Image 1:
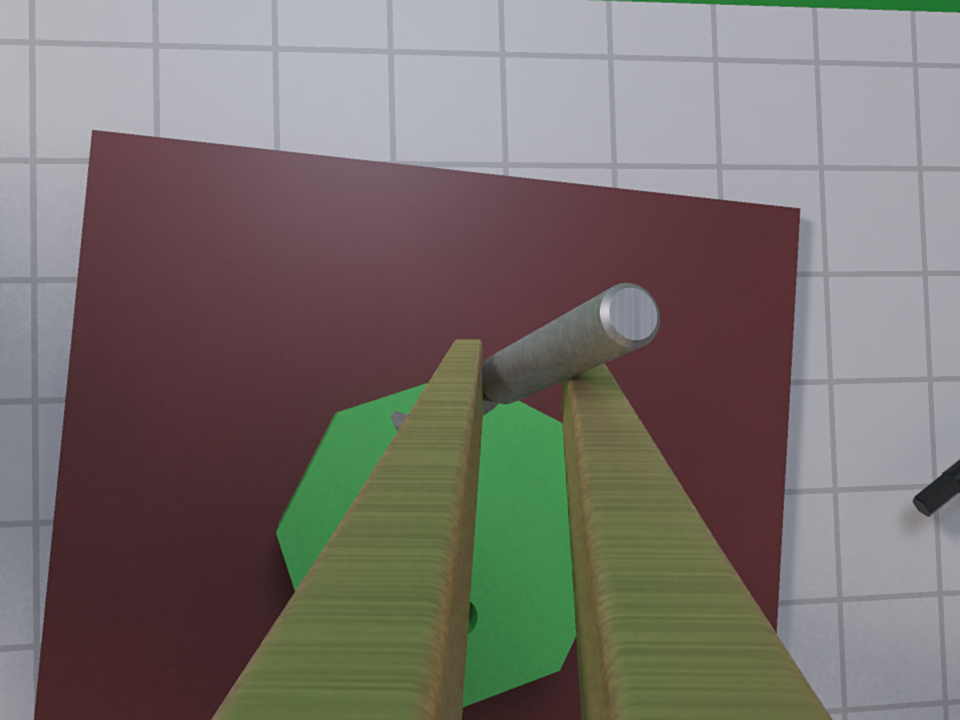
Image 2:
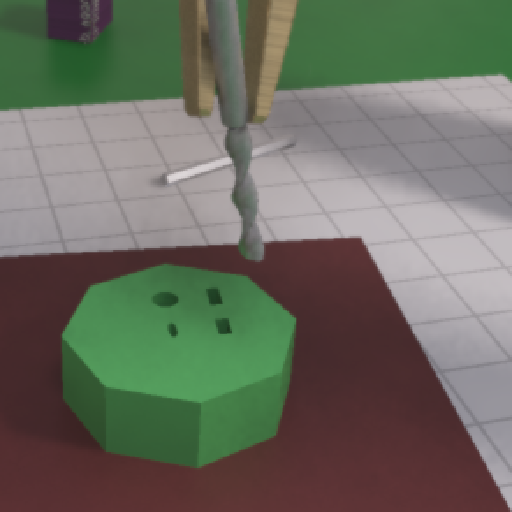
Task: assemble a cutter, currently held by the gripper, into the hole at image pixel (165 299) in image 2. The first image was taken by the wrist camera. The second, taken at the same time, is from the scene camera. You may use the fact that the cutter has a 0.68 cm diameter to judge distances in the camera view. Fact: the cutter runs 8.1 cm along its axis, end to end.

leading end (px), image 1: (405, 427)
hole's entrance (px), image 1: (457, 617)
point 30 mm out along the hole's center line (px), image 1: (480, 648)
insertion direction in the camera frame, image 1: [-0.16, 0.05, 0.99]
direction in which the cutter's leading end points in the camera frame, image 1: [-0.35, 0.20, 0.92]
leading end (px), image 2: (251, 255)
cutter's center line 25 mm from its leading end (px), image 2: (243, 183)
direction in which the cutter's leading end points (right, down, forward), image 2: [0.09, 0.74, 0.67]
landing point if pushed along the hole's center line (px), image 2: (243, 371)
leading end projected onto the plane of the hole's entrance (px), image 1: (389, 425)
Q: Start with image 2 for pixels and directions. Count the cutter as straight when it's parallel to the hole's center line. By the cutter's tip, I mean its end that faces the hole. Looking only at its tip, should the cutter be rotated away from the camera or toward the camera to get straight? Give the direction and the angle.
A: Toward the camera, 12°
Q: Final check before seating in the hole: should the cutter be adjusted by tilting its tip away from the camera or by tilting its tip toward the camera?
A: It should be adjusted by tilting its tip 12° toward the camera.
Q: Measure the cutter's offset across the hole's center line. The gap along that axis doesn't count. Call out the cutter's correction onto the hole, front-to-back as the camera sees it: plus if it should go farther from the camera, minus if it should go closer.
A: +34.1 mm
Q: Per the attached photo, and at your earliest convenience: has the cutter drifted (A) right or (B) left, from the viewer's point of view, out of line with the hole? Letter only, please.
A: A
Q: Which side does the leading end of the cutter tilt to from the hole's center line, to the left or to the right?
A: right
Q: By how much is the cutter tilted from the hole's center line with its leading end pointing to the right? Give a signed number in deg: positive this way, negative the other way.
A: 9
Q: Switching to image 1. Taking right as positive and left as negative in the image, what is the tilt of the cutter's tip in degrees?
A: -11°
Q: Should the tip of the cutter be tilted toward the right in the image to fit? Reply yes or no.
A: yes
